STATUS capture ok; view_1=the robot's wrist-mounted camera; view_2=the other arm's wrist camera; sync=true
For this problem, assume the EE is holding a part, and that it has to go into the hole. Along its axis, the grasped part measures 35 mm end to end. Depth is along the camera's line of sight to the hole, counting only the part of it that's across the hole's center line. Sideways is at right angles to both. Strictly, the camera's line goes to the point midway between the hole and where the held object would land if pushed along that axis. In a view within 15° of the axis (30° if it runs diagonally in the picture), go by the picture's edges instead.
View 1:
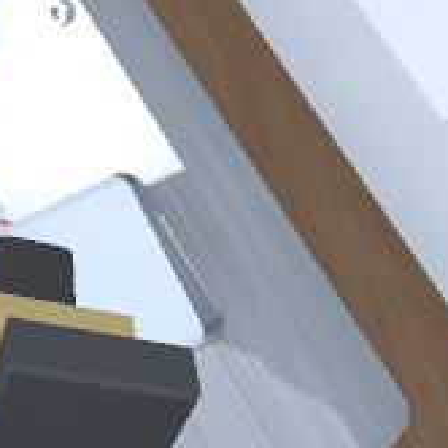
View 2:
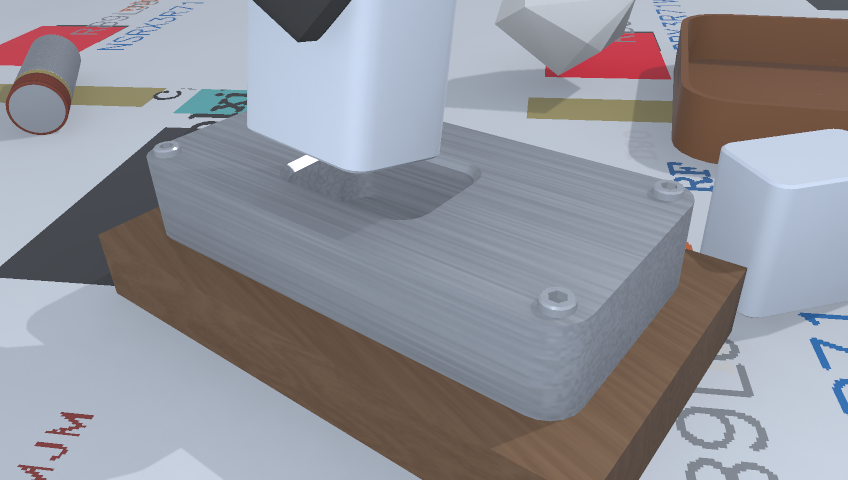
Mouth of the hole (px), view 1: [138, 270]
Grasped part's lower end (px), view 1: [134, 266]
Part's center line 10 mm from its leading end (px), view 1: [94, 289]
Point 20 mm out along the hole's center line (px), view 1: [75, 309]
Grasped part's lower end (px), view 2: [341, 142]
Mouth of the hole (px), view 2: [379, 172]
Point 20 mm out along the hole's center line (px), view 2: [373, 81]
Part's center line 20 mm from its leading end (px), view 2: [347, 36]
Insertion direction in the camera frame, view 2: [0.03, 0.85, 0.53]
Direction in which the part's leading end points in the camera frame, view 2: [-0.10, 0.91, 0.40]
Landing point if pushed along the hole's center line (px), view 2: [347, 194]
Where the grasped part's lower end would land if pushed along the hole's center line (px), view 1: [169, 245]
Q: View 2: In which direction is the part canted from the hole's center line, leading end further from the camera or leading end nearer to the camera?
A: Nearer
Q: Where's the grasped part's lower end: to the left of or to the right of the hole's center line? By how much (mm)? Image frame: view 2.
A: Left, 7 mm
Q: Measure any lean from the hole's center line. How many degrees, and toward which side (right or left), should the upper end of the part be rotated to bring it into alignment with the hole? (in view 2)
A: 8.5° to the left
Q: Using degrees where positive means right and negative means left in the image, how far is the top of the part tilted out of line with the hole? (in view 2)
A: 8.5°
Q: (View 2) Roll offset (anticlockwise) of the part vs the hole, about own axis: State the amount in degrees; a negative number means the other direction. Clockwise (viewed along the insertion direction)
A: -5.5
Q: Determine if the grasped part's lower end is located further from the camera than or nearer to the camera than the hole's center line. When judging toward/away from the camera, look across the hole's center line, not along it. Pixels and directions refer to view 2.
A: Nearer
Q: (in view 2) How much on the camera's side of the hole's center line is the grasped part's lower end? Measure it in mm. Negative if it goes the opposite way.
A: 9
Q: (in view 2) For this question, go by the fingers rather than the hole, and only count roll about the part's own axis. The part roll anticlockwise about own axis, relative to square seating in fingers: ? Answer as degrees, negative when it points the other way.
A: -32.4
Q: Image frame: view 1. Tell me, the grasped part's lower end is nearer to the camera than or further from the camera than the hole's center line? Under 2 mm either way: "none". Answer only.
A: Nearer
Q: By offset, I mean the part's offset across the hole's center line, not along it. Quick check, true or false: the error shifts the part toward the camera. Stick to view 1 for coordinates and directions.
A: True
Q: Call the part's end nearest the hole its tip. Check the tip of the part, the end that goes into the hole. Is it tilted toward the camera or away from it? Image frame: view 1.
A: Toward the camera
